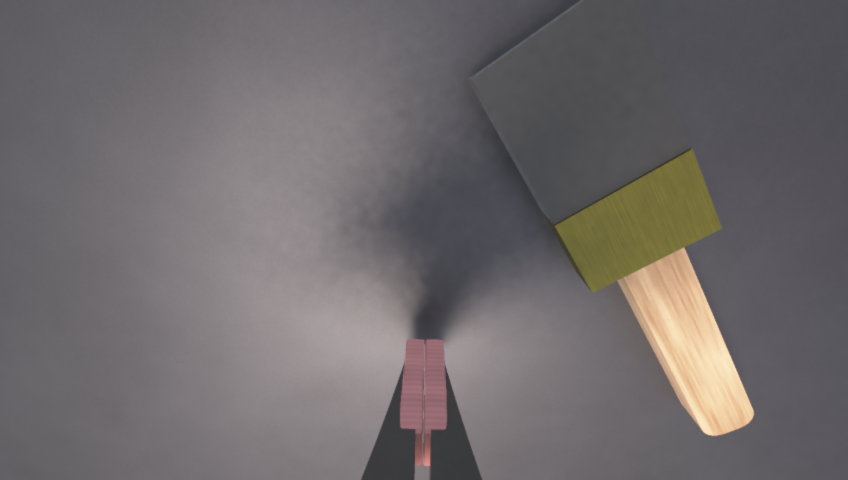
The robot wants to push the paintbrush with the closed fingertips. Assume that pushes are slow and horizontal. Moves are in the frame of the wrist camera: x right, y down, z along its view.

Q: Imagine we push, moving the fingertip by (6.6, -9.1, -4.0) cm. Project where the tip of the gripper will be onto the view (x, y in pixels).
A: (703, 22)

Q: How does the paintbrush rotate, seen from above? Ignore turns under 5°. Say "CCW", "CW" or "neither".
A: CW

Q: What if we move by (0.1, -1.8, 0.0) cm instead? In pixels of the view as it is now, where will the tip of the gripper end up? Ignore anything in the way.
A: (428, 301)

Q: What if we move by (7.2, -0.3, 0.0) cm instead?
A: (632, 345)
